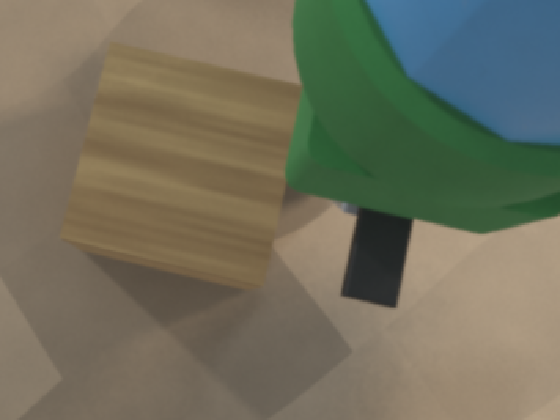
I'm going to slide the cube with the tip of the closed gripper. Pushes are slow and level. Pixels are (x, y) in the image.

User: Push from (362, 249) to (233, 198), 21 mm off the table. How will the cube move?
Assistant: It slides along with almost no turn.
